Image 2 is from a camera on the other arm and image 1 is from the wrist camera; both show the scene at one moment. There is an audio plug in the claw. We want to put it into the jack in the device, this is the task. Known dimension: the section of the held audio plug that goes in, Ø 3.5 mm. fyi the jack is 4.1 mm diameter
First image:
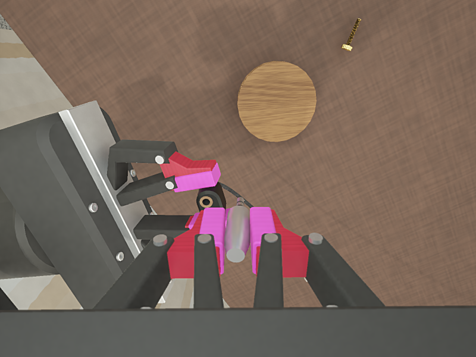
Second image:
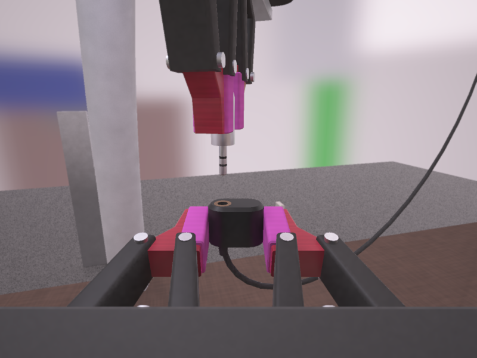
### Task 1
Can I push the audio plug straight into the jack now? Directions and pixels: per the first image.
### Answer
No. Swing the audio plug's tail end 3° right, pivoting on its tip. Move the audio plug 17.4 mm left and 7.0 mm away from the camera. Then push it straight in.
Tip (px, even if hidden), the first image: (240, 199)
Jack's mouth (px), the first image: (206, 202)
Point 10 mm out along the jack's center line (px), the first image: (204, 212)
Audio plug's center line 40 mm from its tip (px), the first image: (235, 254)
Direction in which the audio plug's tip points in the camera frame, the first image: [0.06, -0.43, 0.90]
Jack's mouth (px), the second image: (222, 203)
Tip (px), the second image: (223, 174)
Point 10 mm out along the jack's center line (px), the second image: (222, 178)
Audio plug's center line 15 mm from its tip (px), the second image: (222, 141)
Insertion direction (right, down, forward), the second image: [0.00, 0.97, 0.25]
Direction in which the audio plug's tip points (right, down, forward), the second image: [-0.01, 0.95, 0.31]
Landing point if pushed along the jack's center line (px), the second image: (223, 189)
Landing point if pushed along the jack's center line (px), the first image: (240, 193)
